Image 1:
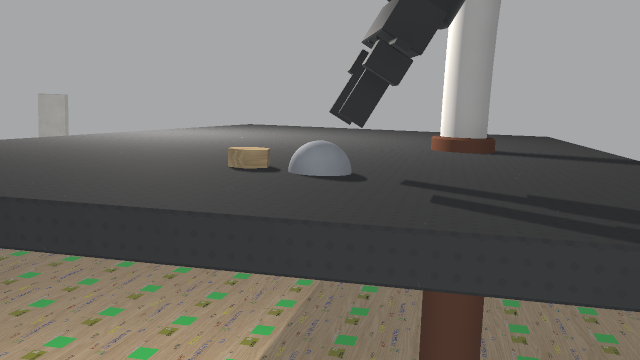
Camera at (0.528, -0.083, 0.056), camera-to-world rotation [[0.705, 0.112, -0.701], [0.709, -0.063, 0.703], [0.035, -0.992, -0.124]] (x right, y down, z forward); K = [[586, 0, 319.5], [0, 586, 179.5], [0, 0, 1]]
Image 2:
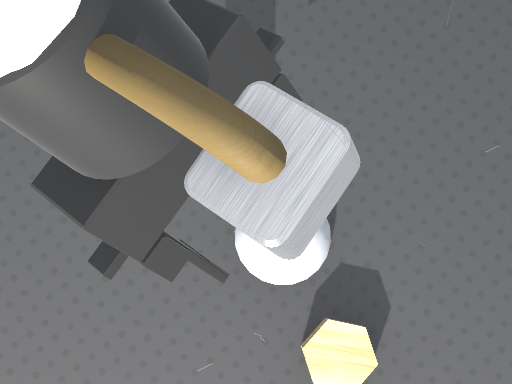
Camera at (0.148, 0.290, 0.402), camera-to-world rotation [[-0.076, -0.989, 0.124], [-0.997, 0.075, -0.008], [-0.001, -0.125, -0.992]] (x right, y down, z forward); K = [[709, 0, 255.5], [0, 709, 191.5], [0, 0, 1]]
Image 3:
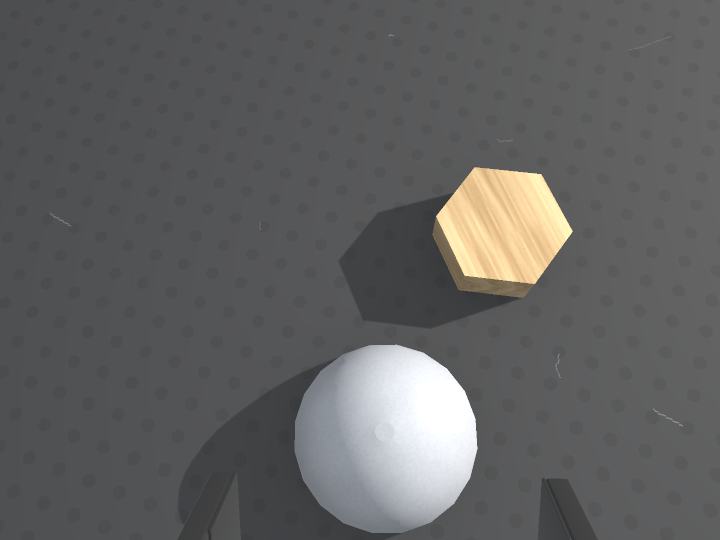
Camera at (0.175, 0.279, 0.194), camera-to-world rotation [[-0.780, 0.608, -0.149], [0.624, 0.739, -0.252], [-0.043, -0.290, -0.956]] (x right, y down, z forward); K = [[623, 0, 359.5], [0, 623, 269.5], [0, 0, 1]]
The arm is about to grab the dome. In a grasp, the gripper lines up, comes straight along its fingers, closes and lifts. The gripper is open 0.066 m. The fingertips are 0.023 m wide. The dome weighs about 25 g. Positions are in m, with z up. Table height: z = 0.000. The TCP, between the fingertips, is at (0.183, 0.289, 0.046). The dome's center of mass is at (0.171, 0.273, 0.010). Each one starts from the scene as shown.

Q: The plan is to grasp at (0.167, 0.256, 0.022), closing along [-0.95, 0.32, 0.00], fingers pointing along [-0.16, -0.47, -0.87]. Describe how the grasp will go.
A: It slips out of the fingers as they lift.

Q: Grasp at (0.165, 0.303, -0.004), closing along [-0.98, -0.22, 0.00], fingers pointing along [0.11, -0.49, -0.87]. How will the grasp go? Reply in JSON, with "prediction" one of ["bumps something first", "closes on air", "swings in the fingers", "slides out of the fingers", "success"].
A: {"prediction": "bumps something first"}

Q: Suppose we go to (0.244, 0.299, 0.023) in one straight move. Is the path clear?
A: Yes.
